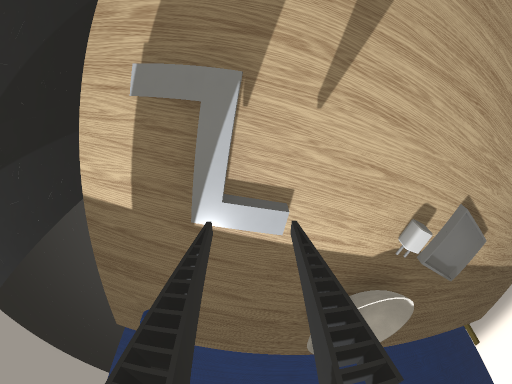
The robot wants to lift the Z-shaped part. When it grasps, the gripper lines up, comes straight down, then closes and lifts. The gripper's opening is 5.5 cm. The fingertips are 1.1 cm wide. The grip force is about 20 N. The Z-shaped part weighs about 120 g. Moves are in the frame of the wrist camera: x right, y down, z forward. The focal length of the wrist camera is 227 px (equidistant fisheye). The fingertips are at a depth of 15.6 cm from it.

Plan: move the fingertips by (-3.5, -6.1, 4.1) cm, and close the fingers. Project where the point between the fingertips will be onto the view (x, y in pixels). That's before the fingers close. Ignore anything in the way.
(213, 151)

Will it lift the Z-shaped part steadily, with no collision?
Yes.

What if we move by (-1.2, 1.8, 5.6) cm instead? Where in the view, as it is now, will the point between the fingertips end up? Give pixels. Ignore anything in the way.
(239, 237)

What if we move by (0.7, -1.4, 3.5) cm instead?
(260, 204)

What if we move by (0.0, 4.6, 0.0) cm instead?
(251, 289)

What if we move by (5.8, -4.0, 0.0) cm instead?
(333, 170)

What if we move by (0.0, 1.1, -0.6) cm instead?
(251, 244)

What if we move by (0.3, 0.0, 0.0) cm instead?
(256, 227)

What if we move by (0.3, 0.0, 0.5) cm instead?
(255, 226)
